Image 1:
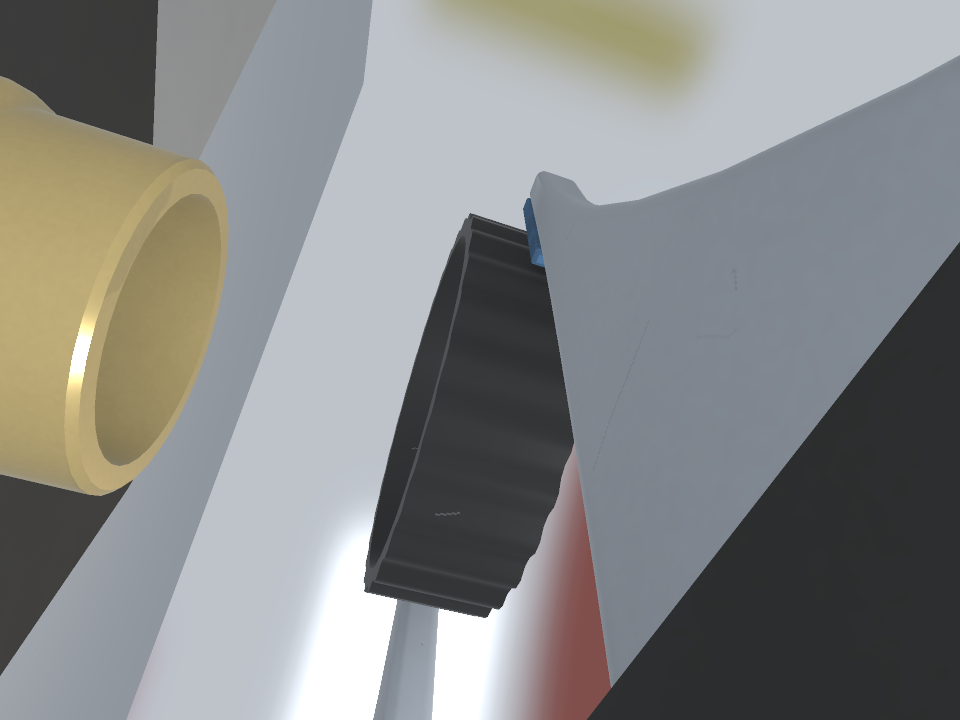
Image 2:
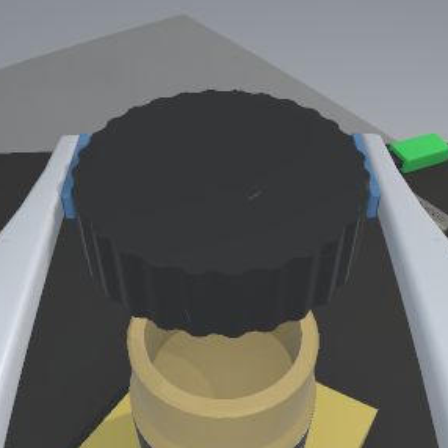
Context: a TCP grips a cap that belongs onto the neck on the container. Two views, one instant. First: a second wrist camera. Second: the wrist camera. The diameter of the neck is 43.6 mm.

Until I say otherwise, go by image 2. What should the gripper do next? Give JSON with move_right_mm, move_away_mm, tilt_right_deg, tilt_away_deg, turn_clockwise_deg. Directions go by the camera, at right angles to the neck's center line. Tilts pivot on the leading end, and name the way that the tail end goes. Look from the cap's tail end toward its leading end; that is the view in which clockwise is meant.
{"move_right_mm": 0.5, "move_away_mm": 0.6, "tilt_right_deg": 0, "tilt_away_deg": 0, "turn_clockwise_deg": 0}
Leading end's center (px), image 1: (415, 397)
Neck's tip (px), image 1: (168, 330)
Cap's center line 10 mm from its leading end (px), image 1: (484, 416)
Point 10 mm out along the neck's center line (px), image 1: (246, 351)
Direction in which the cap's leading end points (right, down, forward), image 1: [-0.95, -0.27, -0.15]
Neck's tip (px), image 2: (223, 331)
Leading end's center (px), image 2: (220, 226)
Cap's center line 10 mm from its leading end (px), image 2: (220, 184)
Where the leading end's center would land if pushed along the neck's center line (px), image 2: (221, 333)
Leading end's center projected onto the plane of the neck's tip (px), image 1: (167, 329)
